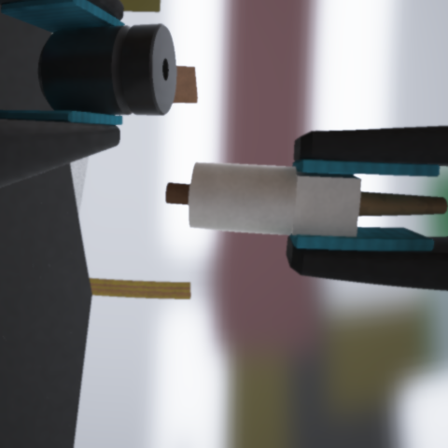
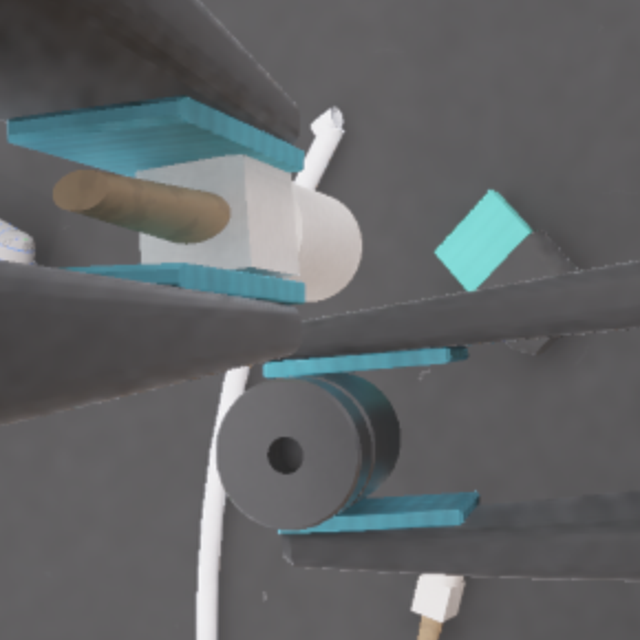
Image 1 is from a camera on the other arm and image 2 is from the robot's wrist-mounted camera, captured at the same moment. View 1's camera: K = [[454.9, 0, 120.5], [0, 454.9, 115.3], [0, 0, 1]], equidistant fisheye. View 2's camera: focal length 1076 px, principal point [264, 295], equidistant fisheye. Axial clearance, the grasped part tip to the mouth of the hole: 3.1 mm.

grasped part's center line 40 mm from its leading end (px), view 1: [397, 204]
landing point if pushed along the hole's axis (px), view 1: [150, 191]
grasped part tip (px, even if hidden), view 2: [325, 251]
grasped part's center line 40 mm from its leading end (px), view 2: [143, 205]
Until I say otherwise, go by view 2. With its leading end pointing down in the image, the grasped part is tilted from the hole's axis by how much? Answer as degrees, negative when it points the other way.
1.1
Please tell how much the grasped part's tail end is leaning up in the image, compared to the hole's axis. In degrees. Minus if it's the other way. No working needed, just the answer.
1.1
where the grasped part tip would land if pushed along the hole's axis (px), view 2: [332, 253]
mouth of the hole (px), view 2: [285, 455]
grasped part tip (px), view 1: [167, 192]
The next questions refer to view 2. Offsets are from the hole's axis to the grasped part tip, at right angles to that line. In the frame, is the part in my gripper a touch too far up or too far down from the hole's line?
up
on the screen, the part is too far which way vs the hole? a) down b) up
b
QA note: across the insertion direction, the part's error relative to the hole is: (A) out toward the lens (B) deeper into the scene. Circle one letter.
A
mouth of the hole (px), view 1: [165, 69]
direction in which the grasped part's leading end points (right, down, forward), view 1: [-0.95, -0.04, 0.30]
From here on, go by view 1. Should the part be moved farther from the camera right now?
Yes
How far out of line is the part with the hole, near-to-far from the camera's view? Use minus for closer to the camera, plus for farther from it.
-7.6 mm
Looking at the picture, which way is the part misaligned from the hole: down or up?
Down
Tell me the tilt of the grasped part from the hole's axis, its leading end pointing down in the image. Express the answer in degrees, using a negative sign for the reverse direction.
-1.2
